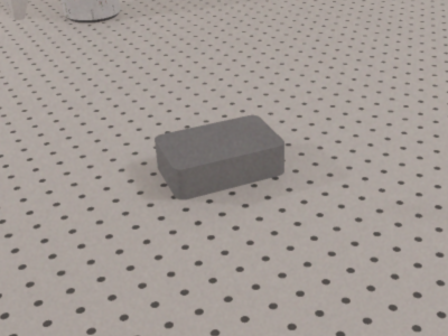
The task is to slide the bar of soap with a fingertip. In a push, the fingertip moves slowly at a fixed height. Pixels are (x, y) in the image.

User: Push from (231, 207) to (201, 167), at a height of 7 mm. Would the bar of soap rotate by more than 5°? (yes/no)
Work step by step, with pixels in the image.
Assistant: In the image, it goes mostly up.
The center of mass is at (219, 154). Projected to the push's height, it's at (220, 160).
The push's line passes left of the center of mass.
Pushing up, left of the center of mass, turns it clockwise.
Answer: yes
